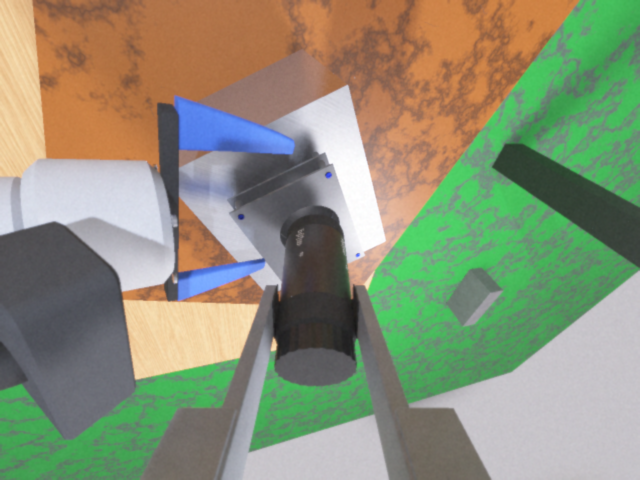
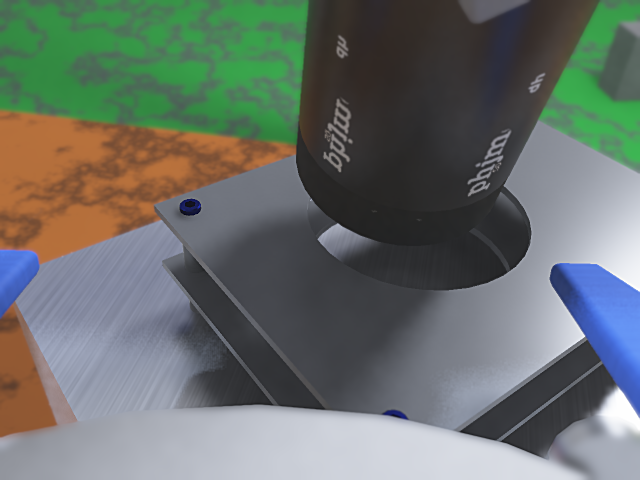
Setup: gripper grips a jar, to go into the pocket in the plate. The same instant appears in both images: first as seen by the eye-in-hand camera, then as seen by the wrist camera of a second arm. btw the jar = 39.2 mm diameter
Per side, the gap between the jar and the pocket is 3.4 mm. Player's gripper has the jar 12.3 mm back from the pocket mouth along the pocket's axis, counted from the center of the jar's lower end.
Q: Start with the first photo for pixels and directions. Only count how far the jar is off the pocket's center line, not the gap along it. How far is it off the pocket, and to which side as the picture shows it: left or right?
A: 1.9 mm to the right

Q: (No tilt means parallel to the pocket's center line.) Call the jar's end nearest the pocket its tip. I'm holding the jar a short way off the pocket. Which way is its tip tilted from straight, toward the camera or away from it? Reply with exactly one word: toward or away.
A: away

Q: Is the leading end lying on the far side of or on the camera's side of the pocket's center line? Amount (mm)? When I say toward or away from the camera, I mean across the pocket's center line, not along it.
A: 6.1 mm to the camera's side

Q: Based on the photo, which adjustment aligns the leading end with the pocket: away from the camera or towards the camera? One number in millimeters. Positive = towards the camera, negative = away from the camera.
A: -6.1

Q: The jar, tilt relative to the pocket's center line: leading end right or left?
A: right

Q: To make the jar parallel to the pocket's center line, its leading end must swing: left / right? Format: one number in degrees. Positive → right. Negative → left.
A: -15
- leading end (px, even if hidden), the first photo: (315, 235)
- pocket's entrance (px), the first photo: (310, 231)
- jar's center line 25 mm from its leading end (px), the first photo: (315, 261)
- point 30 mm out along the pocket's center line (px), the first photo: (323, 260)
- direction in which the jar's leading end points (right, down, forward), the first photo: [0.00, -0.66, 0.75]
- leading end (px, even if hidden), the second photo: (396, 166)
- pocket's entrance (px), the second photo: (418, 212)
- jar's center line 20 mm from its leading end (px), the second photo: (419, 88)
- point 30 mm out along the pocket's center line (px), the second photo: (442, 78)
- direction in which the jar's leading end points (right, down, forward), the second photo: [-0.09, 0.56, 0.83]
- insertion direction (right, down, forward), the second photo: [-0.05, 0.77, 0.64]
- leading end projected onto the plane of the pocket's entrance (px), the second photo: (389, 216)
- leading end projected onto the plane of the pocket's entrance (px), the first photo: (310, 224)

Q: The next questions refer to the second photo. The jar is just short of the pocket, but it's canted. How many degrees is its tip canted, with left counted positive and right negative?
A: +6°
